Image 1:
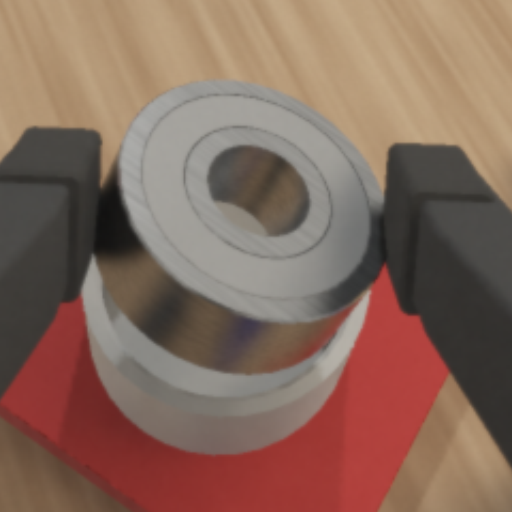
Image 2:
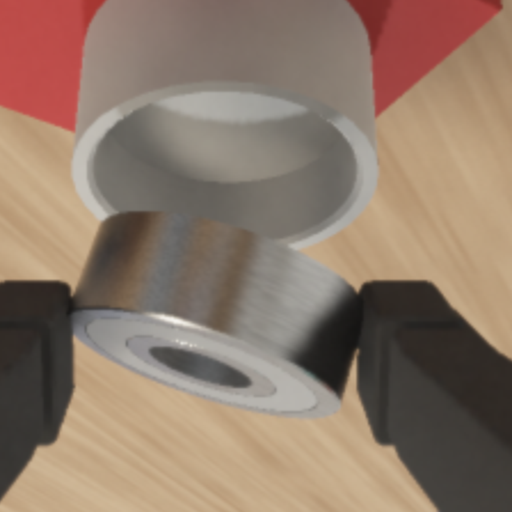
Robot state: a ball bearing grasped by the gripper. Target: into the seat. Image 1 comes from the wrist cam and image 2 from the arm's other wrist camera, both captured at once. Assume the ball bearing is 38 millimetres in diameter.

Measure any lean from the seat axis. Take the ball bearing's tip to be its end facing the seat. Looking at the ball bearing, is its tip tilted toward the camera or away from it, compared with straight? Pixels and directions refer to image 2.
toward
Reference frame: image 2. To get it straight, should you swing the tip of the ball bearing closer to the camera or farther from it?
farther
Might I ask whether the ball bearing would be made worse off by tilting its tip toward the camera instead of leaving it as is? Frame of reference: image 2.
Yes
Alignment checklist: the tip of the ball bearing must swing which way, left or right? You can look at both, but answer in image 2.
left
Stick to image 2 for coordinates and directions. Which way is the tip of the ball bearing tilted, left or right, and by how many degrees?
Right, 16 degrees
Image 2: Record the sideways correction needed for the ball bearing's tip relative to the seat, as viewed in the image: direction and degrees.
Left, 16°
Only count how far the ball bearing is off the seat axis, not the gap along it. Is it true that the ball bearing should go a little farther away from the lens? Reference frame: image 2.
Yes
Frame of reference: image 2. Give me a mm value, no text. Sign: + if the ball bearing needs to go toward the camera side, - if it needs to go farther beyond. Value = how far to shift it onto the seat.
-4.5
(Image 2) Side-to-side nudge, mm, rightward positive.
-1.0 mm
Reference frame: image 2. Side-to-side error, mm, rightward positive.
1.0 mm
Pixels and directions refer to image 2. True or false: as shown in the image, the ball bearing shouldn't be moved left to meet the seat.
False
